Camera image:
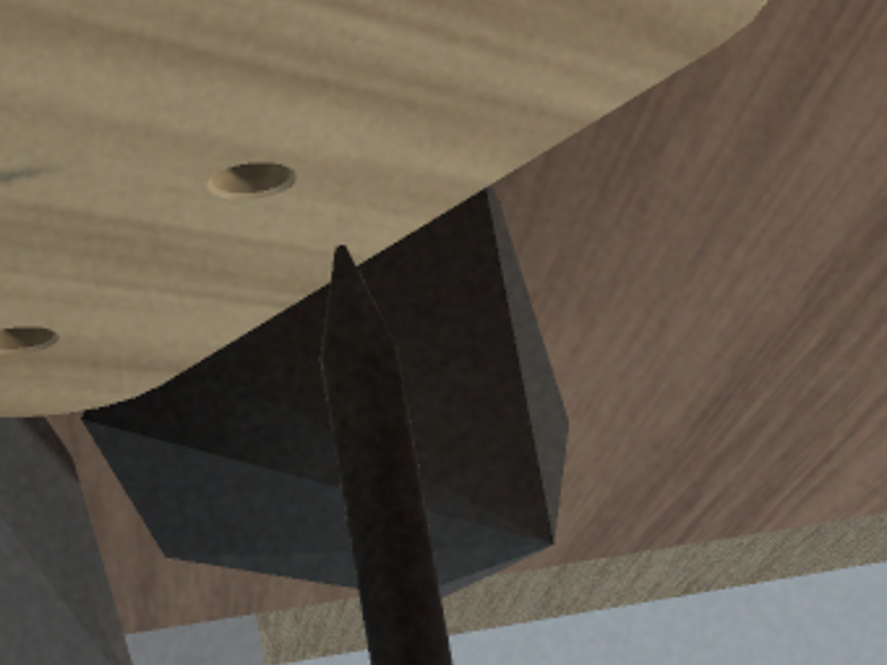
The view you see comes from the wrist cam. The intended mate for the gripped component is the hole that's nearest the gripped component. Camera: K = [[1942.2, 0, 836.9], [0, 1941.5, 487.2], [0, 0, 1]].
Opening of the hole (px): x=252, y=181
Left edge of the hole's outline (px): x=212, y=187
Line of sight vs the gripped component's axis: 68°
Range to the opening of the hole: 12.7 cm
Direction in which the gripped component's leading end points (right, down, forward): [-0.21, -0.95, 0.22]
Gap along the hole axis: 8 mm
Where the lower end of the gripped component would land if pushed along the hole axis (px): x=317, y=123
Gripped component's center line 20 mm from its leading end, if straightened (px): x=402, y=578

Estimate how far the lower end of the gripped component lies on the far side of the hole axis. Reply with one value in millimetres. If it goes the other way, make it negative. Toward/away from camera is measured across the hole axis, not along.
-7

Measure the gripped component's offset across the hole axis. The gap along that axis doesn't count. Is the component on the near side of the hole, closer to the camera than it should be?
Yes

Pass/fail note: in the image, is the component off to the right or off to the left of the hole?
Off to the right

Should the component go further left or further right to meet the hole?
left

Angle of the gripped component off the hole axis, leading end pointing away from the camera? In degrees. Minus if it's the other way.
0
